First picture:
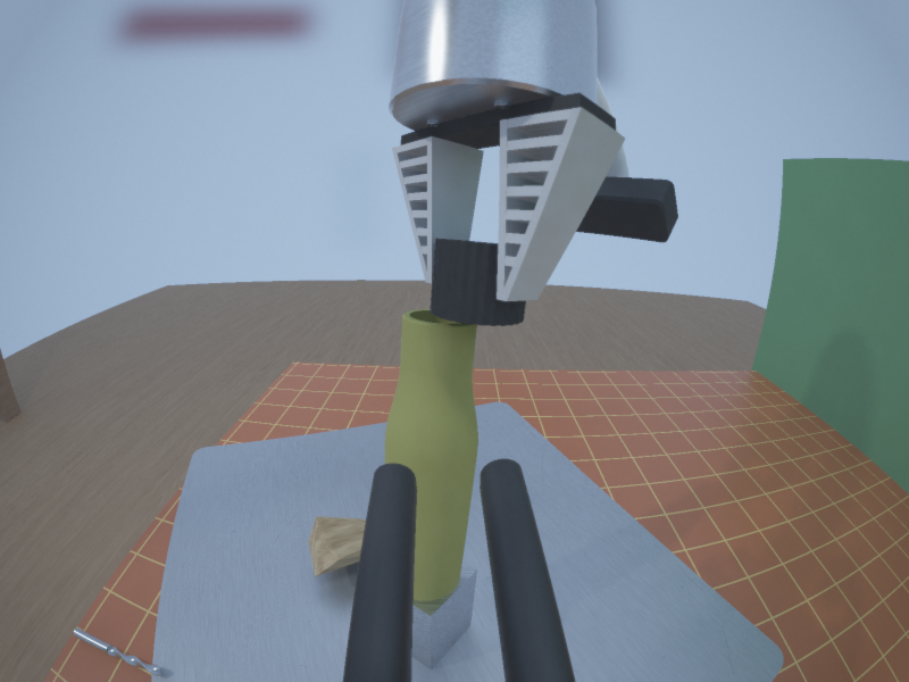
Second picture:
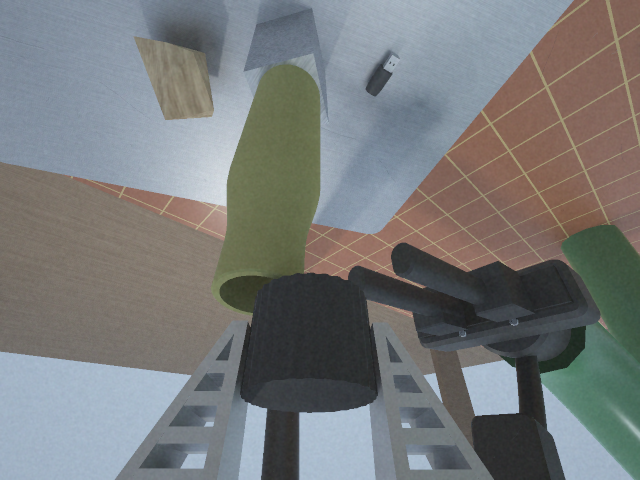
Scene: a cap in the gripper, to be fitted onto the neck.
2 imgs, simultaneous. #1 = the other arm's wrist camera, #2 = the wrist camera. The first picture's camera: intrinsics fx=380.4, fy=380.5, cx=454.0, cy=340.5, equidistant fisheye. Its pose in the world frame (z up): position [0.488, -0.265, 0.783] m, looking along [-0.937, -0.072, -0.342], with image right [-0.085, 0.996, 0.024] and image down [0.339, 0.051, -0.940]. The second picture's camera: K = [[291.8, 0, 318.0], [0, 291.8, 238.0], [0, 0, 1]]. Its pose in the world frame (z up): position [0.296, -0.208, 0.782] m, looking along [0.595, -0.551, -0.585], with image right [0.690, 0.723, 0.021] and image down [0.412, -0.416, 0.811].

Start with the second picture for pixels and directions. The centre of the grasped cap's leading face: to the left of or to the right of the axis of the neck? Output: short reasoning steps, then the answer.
Leading end at [311, 303], neck at [257, 296]
Gap along the axis ≈ 4.0 mm
Pushed straight on, it lands at [311, 292]
Its miss has a component of 53.1 px right
Scale that way ≈ 3.14 px/mm
Offset = 53.1 / 3.14 = 16.9 mm
So: Right

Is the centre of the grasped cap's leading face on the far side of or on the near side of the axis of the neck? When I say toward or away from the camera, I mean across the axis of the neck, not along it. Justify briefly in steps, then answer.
The second picture: leading end at [311, 303], neck at [257, 296]
The first picture: leading end at [477, 314], neck at [440, 316]
Let g be the gap along the axis, d the offset away from the second picture's camera, and s the offset to the right in the second picture
s ≈ 16.9 mm
In the second picture it looks 0.3 mm out along the axis: 0.87 g + 0.49 d - 0.05 s = 0.3
In the first picture it looks 13.2 mm across the axis (right is positive): -0.84 d + 0.54 s = 13.2
Solving: g = 4.0 mm, d = -4.8 mm
So: Near side
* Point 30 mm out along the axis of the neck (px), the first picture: [446, 239]
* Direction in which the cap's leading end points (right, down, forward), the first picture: [-0.08, 0.96, 0.26]
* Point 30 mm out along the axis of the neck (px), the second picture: [241, 400]
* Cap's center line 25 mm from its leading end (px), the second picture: [309, 393]
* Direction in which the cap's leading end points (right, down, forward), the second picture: [0.00, -0.75, 0.66]
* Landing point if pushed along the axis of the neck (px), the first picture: [475, 325]

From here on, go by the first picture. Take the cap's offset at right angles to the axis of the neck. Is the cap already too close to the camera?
Yes

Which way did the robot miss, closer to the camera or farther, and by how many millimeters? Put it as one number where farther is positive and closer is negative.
-11.0 mm
